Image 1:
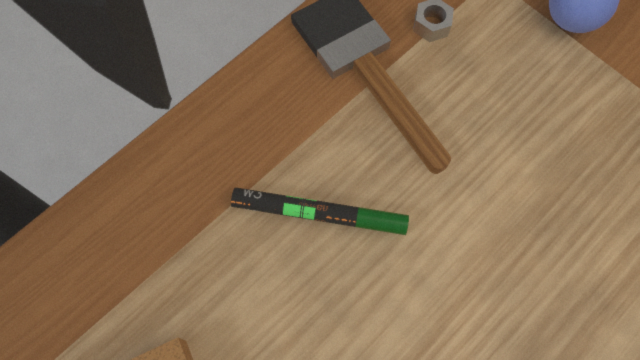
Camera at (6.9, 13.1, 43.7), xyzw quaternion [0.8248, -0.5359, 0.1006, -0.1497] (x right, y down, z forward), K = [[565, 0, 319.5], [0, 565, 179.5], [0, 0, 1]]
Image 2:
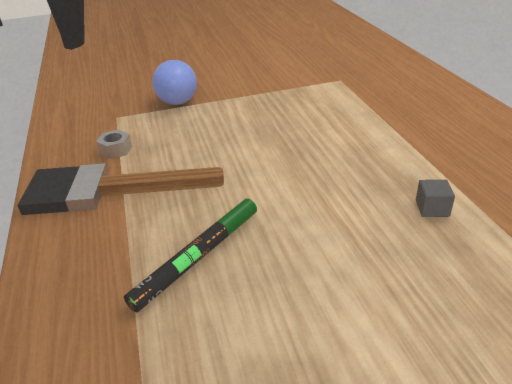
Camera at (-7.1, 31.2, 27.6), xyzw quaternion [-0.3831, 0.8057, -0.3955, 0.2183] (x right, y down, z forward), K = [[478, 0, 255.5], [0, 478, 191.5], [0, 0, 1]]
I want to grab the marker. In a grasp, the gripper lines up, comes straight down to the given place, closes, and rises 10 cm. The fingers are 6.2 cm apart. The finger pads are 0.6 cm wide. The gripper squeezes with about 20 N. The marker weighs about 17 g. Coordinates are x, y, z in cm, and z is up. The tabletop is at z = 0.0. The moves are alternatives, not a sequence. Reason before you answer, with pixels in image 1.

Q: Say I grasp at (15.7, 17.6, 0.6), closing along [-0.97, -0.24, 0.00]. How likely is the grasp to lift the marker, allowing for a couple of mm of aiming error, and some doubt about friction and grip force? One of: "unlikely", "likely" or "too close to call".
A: Open fingertips: (303, 298) and (317, 220)
Their height above the table: 0.6 cm
Way in: a finger hits the marker at (315, 211).
Answer: unlikely

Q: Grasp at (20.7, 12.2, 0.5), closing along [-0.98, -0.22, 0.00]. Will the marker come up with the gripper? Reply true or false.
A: Open fingertips: (391, 266) and (403, 192)
Their height above the table: 0.5 cm
Way in: clear.
The fingers overlap it by 1.1 cm from their tips.
Width at the pads: 1.5 cm
Once gripped, the pads press on it head-on.
Weight: about 17 g
Center of mass: (320, 211), 6.3 cm horizontally from the middle of where it's gripped
The pads can hold that.
Answer: true
